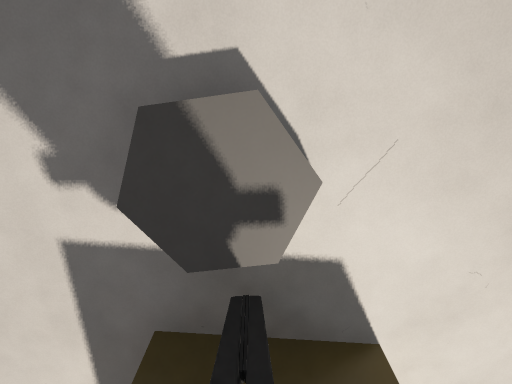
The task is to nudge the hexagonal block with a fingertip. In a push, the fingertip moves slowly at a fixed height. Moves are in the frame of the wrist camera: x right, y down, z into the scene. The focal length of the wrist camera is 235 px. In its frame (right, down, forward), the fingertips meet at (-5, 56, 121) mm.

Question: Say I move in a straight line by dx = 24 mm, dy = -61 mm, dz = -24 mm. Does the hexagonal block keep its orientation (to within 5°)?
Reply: No

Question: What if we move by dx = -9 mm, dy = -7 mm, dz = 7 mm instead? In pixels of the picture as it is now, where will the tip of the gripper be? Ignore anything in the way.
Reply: (230, 281)
